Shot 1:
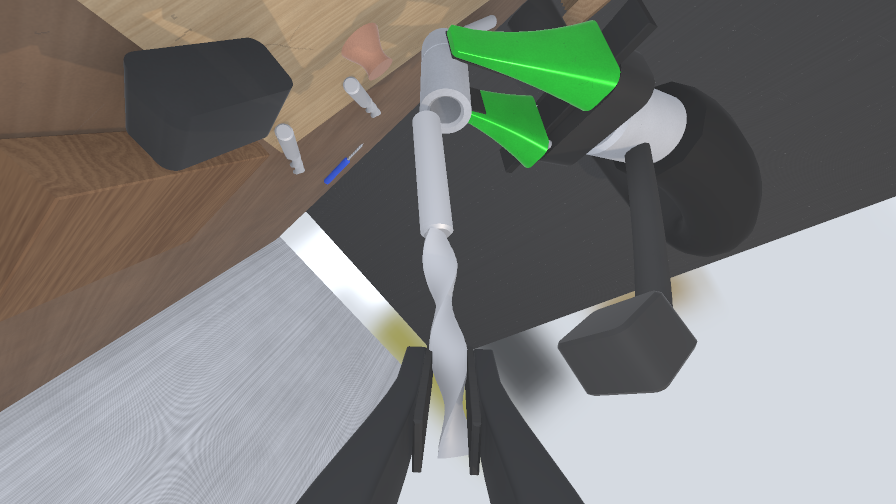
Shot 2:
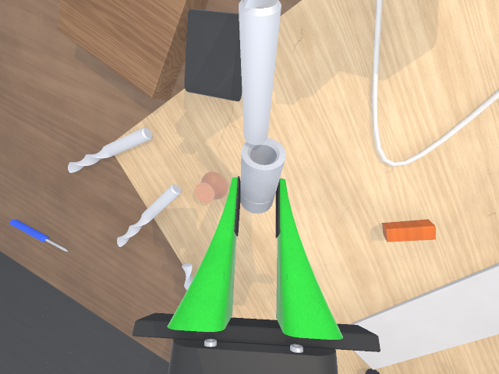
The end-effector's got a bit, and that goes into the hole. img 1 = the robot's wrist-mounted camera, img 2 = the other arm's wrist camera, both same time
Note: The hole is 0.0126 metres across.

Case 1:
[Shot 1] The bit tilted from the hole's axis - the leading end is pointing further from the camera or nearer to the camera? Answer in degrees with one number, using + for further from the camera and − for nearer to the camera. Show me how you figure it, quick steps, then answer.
If it were straight, the bit would be seen about 39° from end-on
It's seen about 44° from end-on
Its back end leans 44 - 39 = 5° further from the camera, so its leading end points nearer to the camera
=> -5
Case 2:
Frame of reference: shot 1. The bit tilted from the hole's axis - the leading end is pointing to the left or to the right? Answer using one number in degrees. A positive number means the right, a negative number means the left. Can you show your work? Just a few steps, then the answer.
Leading end at (426, 119)
50 mm back along its center line: (436, 229)
If it were straight, that would be at (424, 222)
The difference has a component of 12.1 px to the right
At about 3.01 px/mm, that's 12.1 / 3.01 = 4.0 mm
Its back end leans asin(4.0 / 50) = 5° that way, so its leading end points to the left
=> -5
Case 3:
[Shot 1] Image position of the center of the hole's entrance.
(445, 112)
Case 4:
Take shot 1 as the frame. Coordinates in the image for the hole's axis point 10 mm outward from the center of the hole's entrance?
(446, 129)
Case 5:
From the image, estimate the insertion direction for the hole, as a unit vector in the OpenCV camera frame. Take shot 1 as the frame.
[-0.02, -0.87, 0.49]
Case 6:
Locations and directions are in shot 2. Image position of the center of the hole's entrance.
(263, 152)
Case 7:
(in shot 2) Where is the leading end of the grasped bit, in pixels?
(255, 137)
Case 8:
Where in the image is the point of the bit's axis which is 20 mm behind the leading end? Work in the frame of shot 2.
(256, 102)
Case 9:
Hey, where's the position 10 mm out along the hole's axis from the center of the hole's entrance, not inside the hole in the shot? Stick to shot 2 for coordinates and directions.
(266, 136)
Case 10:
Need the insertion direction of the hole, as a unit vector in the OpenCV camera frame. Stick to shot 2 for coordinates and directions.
[-0.05, 0.56, 0.83]
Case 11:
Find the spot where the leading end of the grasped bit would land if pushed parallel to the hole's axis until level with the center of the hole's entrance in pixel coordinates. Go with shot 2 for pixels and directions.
(255, 141)
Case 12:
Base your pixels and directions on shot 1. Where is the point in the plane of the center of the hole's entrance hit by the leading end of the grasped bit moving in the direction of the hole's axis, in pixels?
(426, 114)
